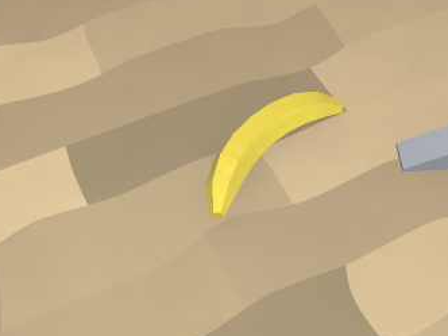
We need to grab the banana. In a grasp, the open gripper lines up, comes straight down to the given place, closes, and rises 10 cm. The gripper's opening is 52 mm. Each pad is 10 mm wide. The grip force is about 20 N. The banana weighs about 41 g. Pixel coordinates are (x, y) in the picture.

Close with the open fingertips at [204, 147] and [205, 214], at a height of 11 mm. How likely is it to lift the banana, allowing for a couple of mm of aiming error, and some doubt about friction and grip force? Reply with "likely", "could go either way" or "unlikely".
unlikely
